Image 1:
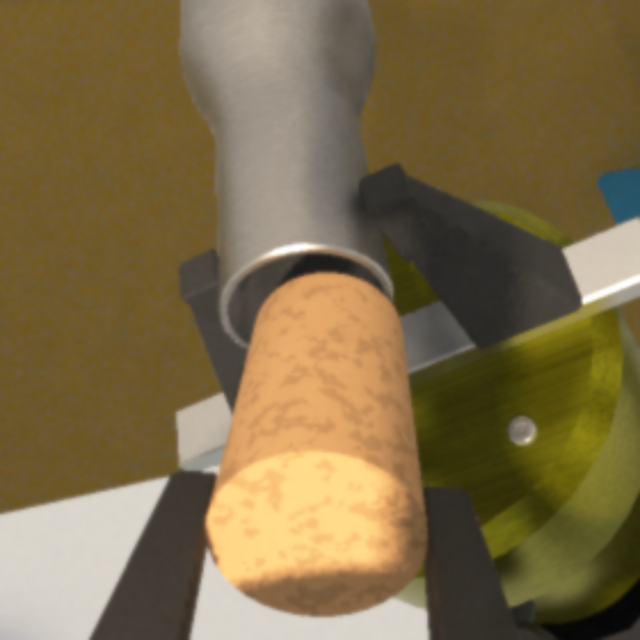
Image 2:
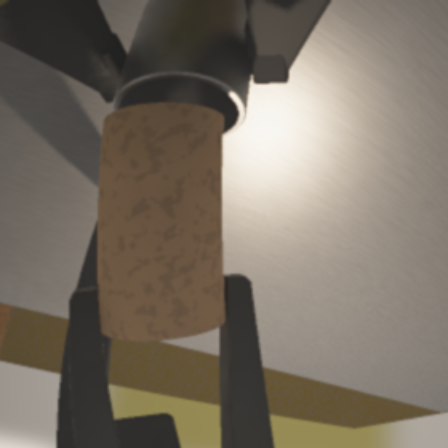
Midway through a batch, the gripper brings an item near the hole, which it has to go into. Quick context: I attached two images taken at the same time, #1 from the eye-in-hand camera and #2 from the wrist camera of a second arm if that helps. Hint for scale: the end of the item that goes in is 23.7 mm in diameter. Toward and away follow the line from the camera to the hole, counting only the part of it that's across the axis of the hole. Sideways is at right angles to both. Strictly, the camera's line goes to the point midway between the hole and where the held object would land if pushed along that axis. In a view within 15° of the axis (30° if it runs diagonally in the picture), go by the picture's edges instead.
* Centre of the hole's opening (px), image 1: x=307, y=308
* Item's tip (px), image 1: x=328, y=337
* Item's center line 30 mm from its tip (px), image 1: x=319, y=478
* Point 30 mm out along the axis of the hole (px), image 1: x=327, y=487
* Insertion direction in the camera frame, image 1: [-0.10, -0.66, 0.74]
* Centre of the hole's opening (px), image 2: x=178, y=113
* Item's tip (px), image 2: x=163, y=119
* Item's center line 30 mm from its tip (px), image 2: x=160, y=273
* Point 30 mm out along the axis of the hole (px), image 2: x=159, y=256
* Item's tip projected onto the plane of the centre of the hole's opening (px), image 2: x=166, y=104
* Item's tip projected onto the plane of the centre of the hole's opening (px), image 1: x=326, y=318

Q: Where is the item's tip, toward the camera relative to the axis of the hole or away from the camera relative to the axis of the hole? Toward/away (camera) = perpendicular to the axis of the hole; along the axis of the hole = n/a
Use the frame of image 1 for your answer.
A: Away

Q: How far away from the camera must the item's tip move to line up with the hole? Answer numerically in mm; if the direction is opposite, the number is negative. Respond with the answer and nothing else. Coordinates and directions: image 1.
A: -2.9

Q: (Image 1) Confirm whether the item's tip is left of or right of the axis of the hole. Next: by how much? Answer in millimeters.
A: Right, 2.7 mm

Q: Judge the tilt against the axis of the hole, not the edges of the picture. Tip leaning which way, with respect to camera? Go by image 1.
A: Away from the camera.

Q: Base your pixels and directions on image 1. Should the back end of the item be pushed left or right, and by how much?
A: Right, 6°

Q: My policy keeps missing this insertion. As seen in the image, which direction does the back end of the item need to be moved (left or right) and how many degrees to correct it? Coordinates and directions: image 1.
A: Right, 6 degrees
